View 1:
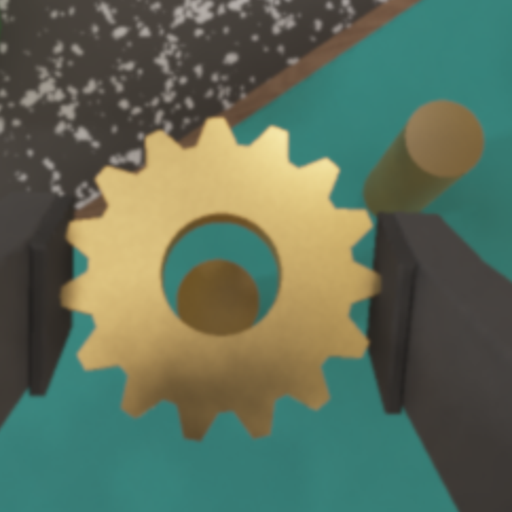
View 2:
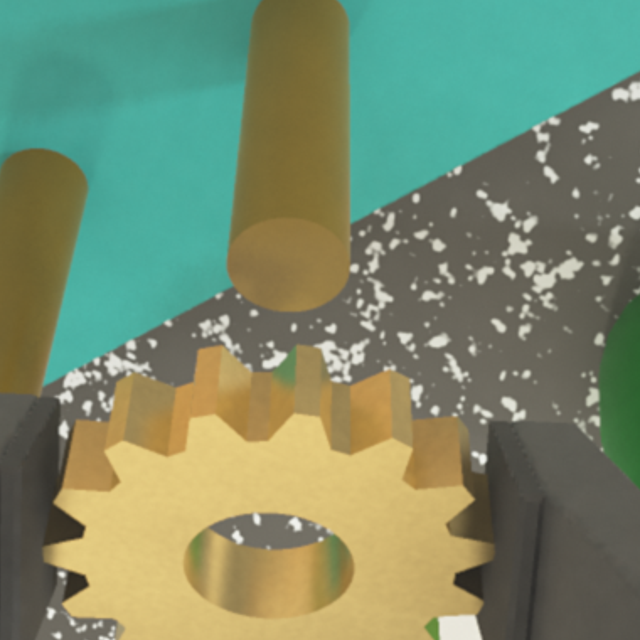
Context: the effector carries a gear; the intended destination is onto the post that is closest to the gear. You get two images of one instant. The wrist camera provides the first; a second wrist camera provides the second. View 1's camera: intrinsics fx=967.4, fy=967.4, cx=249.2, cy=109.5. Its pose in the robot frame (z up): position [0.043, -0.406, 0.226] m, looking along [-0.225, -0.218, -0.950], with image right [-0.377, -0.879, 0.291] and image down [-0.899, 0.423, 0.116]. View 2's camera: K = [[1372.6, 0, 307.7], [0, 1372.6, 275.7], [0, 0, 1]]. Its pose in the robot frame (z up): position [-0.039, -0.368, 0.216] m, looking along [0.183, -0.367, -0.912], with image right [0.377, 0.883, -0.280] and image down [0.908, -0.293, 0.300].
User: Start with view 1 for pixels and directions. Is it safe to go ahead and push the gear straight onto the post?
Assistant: Yes. It's lined up and straight, so push it straight on.
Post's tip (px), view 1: (217, 301)
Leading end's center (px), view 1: (221, 279)
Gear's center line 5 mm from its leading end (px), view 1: (221, 275)
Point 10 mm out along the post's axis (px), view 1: (217, 295)
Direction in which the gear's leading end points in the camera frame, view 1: [-0.03, 0.27, 0.96]
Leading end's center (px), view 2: (272, 498)
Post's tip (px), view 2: (288, 266)
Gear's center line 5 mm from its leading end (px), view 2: (269, 544)
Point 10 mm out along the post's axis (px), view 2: (284, 332)
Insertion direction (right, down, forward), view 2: [0.02, -0.65, 0.76]
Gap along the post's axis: 31 mm
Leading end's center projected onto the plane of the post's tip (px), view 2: (284, 267)
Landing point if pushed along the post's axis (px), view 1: (220, 300)
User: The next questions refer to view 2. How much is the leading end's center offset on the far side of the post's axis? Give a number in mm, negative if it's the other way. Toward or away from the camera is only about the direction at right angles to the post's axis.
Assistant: 0
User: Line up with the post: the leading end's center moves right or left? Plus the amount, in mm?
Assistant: 0 mm
